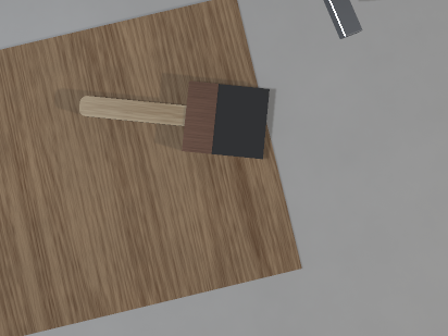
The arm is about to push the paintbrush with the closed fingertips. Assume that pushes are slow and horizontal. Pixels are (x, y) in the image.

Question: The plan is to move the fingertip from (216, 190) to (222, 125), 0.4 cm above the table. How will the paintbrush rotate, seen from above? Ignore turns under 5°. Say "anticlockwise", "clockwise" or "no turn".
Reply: anticlockwise

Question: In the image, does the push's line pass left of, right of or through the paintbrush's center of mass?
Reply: Right of it
